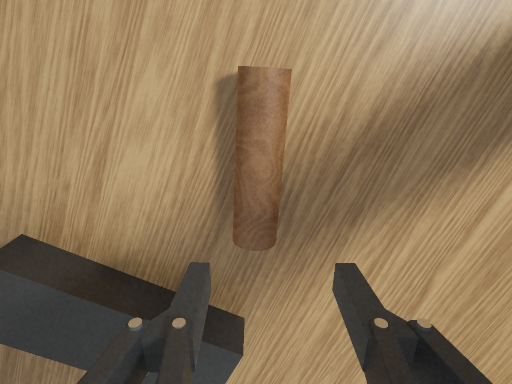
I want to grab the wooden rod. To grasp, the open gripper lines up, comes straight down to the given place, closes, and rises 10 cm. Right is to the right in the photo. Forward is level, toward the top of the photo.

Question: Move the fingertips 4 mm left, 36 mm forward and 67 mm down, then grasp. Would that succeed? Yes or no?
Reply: No

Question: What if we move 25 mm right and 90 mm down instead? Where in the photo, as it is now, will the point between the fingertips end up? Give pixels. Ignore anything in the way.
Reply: (297, 203)

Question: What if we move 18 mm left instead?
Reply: (234, 277)

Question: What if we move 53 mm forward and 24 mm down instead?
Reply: (271, 159)

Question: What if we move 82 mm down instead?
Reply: (265, 208)

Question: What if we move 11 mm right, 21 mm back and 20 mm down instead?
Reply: (288, 285)

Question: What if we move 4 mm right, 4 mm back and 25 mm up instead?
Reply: (285, 322)

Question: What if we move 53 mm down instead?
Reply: (267, 226)
